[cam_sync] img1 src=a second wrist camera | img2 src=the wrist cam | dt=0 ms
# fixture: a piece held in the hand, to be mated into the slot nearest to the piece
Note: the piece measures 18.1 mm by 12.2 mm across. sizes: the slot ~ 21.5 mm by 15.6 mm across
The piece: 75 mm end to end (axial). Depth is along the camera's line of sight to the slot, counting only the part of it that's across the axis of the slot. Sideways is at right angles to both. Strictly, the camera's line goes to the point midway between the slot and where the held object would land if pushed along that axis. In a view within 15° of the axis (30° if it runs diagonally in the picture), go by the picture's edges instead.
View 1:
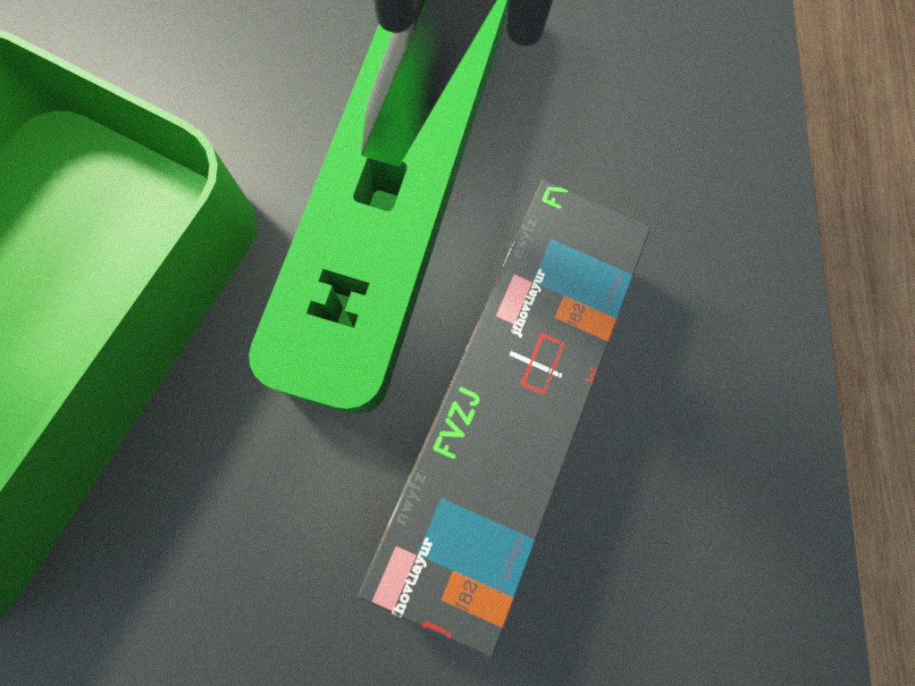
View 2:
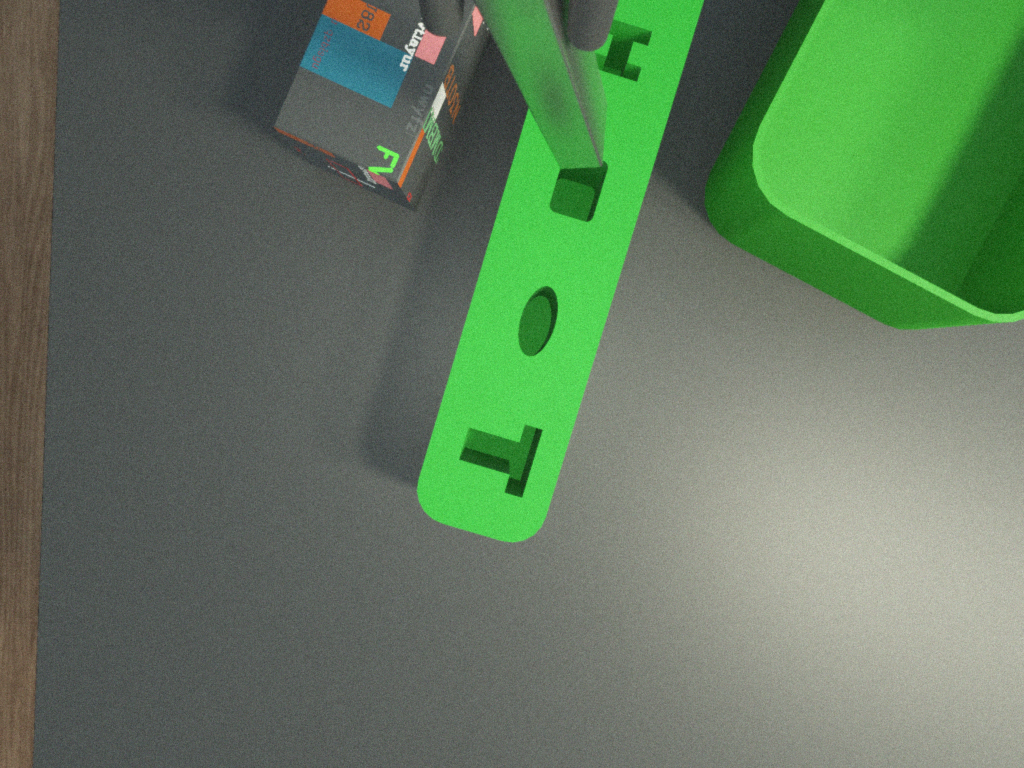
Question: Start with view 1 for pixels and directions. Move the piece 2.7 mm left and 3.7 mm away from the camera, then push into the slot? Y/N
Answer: No. Tilt the piece's tail end 17.2 deg left and 6.2 deg away from the camera, pivoting on its tip. Turn it 12.6 deg clockwise, as seen from its tail end. Then make that move, and slide it straight in.

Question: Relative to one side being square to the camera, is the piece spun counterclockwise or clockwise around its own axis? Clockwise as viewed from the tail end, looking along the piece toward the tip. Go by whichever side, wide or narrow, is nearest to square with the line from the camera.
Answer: counterclockwise
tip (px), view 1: (383, 134)
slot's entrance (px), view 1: (380, 181)
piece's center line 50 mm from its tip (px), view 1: (441, 9)
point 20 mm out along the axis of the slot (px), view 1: (376, 149)
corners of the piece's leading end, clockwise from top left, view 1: (366, 102), (405, 114), (399, 167), (360, 156)
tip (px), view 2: (583, 136)
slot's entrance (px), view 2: (578, 186)
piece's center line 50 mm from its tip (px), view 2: (538, 13)
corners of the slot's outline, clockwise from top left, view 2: (566, 148), (609, 162), (591, 223), (547, 210)
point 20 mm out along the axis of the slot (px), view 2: (587, 164)
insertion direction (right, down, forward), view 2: [-0.01, -0.04, 1.00]
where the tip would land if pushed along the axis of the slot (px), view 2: (569, 176)
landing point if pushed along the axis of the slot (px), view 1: (388, 190)

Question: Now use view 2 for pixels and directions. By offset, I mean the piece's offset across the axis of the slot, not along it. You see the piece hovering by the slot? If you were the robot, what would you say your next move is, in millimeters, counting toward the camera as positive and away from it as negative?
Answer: +2.0 mm
